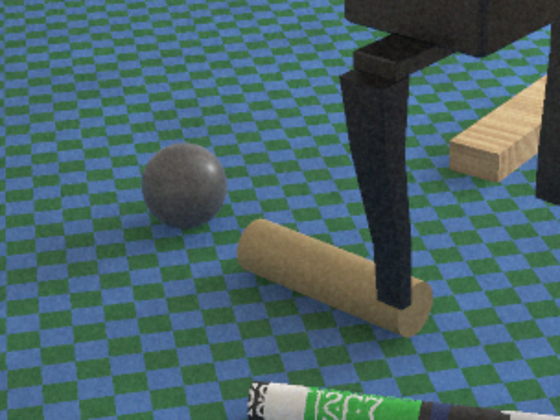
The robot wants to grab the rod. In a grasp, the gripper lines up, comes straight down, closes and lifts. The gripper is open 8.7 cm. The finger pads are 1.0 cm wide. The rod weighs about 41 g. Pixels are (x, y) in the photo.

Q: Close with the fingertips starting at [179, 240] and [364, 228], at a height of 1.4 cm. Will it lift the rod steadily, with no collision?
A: No
